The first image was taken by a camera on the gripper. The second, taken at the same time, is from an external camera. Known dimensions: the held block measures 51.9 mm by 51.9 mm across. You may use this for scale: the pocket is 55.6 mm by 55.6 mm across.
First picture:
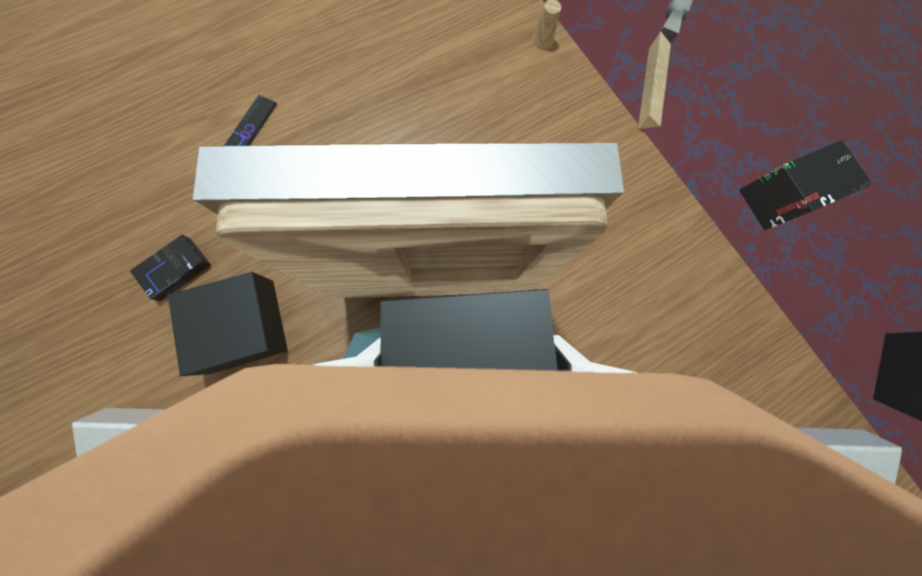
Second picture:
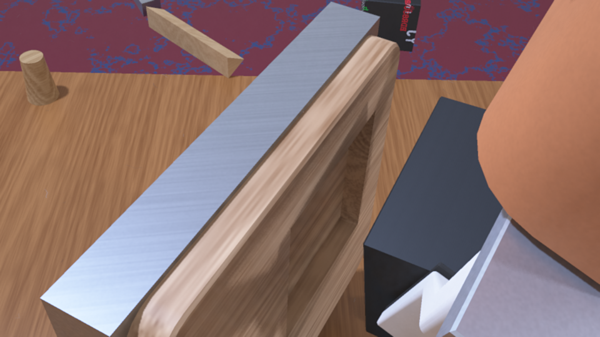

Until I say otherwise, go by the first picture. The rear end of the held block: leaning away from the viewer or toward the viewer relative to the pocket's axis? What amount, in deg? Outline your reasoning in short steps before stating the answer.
If it were straight, the held block would be seen about 82° from end-on
It's seen about 79° from end-on
Its rear end leans 82 - 79 = 3° toward the viewer, so its leading end points away from the viewer
Answer: toward, 3°

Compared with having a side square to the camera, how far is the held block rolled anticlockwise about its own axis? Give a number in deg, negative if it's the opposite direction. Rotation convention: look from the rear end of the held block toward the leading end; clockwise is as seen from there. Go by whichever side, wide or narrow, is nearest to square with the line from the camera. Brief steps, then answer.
Across its leading end, its midline runs from (406, 313) to (541, 305)
Square to the camera, that would run from (404, 312) to (540, 306)
So it's rolled about 6° anticlockwise
Answer: +6

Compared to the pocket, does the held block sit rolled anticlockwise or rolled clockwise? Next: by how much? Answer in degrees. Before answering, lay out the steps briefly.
Across its leading end, its midline runs from (406, 313) to (541, 305)
Matched to the pocket, that would run from (403, 311) to (539, 307)
So it's rolled about 11° anticlockwise
Answer: anticlockwise, 11°

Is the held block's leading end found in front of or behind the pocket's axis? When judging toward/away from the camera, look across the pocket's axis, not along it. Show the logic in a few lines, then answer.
The first picture: leading end at (472, 309), pocket at (467, 266)
The second picture: leading end at (401, 218), pocket at (330, 225)
Let g be the gap along the axis, d the offset away from the first picture's camera, and s the offset to the right in the first picture
s ≈ 1.1 mm
In the first picture it looks 16.5 mm out along the axis: 0.96 g + 0.26 d = 16.5
In the second picture it looks -10.0 mm across the axis (down is positive): 0.56 d - 0.83 s = -10.0
Solving: g = 21.6 mm, d = -16.2 mm
Answer: in front

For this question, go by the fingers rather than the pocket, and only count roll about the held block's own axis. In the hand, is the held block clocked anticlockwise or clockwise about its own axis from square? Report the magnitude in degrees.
anticlockwise, 7°
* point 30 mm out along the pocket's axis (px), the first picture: (470, 334)
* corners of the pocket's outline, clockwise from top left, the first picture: (393, 247), (547, 244), (517, 279), (411, 282)
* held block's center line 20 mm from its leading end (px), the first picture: (474, 363)
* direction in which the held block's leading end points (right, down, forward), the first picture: [-0.04, -0.97, 0.24]
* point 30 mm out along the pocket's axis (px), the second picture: (419, 263)
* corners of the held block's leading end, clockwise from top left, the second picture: (440, 95), (427, 200), (364, 331), (362, 243)
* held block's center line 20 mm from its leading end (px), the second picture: (468, 243)
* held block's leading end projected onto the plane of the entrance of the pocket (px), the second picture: (334, 190)
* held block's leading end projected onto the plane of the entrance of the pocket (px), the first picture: (469, 255)

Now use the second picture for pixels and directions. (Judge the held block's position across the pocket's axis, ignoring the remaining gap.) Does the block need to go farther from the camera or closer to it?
Farther from the camera, by 12.6 mm.
